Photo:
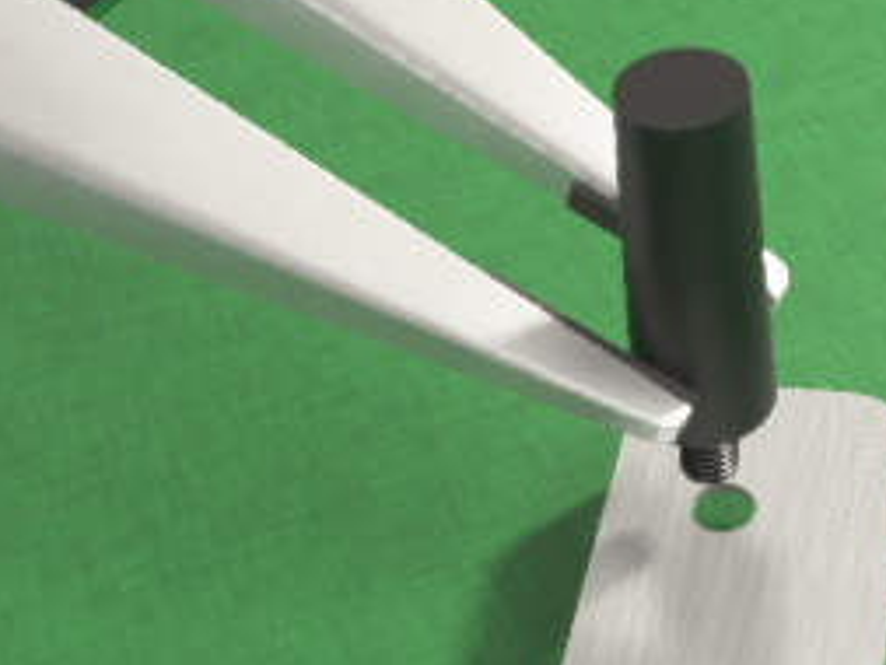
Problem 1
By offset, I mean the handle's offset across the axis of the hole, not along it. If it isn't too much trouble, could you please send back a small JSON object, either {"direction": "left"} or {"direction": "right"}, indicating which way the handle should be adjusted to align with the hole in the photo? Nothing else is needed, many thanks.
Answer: {"direction": "right"}
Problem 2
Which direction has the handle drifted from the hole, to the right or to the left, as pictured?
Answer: It has drifted to the left.
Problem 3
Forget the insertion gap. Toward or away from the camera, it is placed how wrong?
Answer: Too far away from the camera
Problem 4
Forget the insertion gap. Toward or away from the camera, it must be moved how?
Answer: Toward the camera
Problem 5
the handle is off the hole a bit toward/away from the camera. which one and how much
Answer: away, 2 mm
